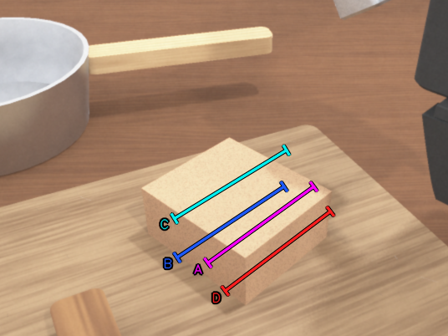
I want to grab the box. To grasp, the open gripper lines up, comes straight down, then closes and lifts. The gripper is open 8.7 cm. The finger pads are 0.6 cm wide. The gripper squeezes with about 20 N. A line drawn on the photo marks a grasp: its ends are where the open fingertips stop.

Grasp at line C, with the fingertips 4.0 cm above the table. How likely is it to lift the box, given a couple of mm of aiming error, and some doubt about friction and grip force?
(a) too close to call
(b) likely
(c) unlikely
c
